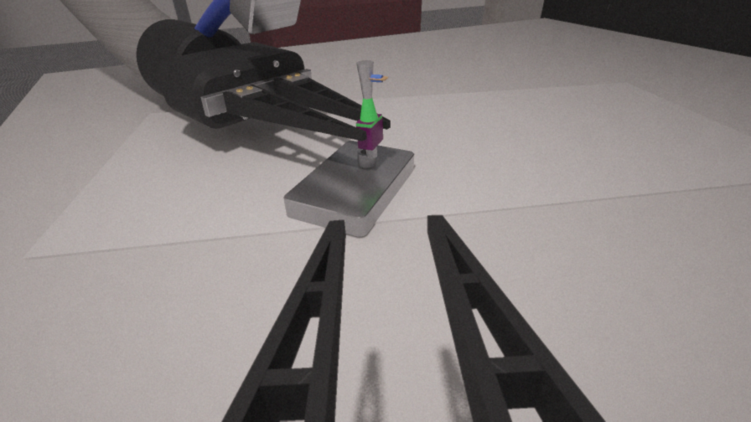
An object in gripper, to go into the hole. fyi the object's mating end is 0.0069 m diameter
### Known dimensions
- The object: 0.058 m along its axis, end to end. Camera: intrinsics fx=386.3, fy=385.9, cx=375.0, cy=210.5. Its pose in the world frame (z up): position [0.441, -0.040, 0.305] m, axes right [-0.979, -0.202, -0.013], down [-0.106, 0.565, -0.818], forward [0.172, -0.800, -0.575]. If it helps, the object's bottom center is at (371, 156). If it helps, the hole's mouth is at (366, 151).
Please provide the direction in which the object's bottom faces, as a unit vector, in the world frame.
[-0.05, -0.01, -1.00]
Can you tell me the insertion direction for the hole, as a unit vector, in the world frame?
[0.00, 0.00, -1.00]
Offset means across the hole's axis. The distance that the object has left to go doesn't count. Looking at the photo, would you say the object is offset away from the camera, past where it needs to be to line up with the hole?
No
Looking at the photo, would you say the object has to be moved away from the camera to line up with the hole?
Yes
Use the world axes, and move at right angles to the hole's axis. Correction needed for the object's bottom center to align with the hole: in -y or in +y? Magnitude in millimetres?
6.2 mm -y
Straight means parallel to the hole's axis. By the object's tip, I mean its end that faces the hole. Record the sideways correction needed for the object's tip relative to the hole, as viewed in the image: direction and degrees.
Left, 2.8°
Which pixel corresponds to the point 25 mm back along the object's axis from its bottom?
(369, 118)
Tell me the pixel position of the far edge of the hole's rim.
(366, 149)
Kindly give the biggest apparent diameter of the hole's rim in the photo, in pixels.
12
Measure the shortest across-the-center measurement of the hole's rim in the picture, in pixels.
5
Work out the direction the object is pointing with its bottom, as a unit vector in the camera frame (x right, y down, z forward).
[0.06, 0.81, 0.58]
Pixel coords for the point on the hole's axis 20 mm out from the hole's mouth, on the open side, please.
(365, 122)
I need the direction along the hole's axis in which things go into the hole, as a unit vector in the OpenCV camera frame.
[0.01, 0.82, 0.57]
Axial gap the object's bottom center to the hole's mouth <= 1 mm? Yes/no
yes
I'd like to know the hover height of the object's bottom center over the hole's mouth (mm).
0.3
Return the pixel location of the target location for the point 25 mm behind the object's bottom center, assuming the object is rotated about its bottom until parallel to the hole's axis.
(371, 118)
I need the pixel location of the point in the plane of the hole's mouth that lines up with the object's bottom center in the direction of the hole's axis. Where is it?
(371, 156)
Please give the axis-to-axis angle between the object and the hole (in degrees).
2.8
